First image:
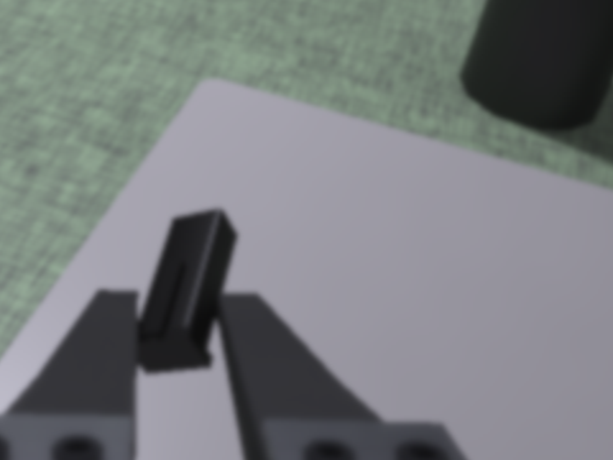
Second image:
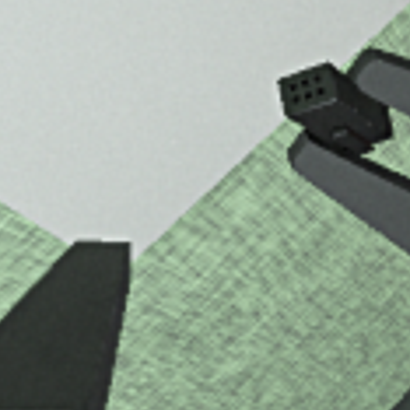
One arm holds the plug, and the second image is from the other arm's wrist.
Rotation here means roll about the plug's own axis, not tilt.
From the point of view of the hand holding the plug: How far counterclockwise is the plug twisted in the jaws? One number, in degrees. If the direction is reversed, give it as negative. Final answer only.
+30

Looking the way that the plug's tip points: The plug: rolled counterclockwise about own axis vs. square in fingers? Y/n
Yes

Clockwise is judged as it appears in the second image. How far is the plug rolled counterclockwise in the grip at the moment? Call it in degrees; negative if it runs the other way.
-30
